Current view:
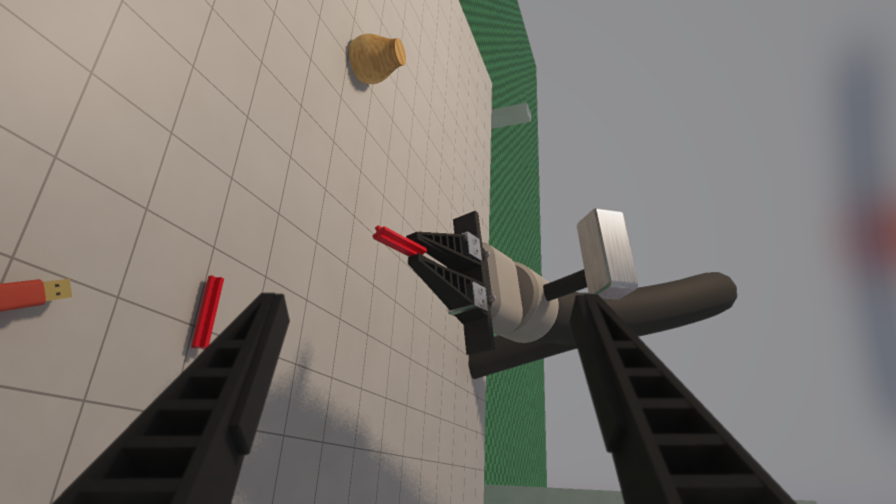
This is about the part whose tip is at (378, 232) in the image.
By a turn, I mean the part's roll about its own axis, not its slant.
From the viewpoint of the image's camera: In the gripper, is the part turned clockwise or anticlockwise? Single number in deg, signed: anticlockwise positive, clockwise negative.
18.7
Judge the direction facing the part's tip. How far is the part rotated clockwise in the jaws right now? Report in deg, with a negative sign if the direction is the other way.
-18.7
